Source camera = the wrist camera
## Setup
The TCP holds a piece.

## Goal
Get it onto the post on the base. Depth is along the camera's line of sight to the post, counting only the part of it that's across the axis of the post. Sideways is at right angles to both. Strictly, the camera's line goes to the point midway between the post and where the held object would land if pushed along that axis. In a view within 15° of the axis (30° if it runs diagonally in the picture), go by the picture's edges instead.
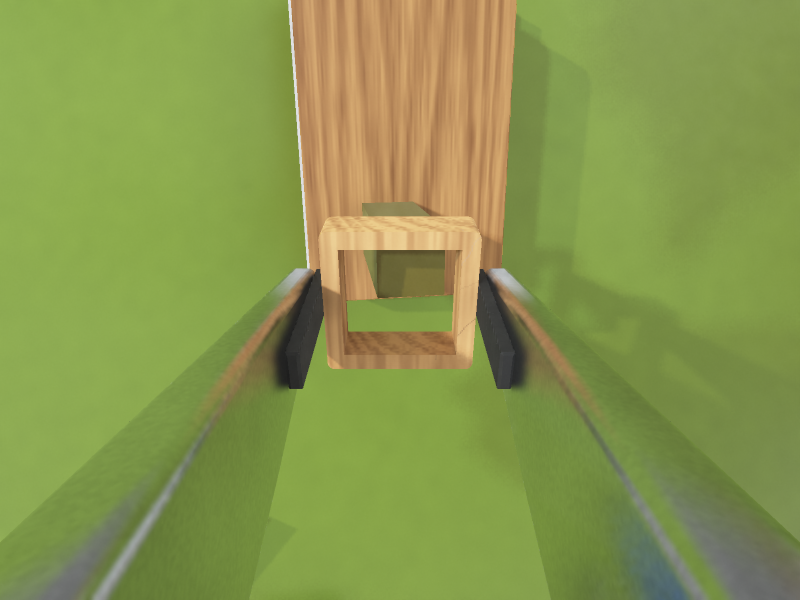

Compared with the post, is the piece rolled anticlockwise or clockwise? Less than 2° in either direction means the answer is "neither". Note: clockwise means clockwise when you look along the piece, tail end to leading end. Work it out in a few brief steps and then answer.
Across its leading end, its midline runs from (329, 284) to (470, 284)
Matched to the post, that would run from (329, 284) to (470, 284)
So it's rolled about 0°
Answer: neither

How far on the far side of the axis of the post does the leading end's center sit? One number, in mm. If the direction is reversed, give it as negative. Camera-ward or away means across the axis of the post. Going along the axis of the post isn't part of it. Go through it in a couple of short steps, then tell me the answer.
Leading end at (400, 284), post at (411, 263)
Gap along the axis ≈ 4.5 mm
Pushed straight on, it lands at (397, 279)
Its miss has a component of 6.5 px further from the camera
Scale that way ≈ 4.0 px/mm
Offset = 6.5 / 4.0 = 1.6 mm
Answer: +1.6

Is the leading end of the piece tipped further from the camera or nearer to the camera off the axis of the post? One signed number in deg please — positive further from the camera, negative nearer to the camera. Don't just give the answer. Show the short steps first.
Leading end at (400, 284)
10 mm back along its center line: (400, 304)
If it were straight, that would be at (406, 298)
The difference has a component of 2.4 px further from the camera
At about 4.4 px/mm, that's 2.4 / 4.4 = 0.5 mm
Its tail end leans asin(0.5 / 10) = 3° that way, so its leading end points nearer to the camera
Answer: -3

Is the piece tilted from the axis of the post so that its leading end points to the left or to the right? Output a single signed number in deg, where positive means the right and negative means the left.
+11
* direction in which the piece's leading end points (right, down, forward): [0.00, -0.45, 0.89]
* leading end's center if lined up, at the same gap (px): (414, 268)
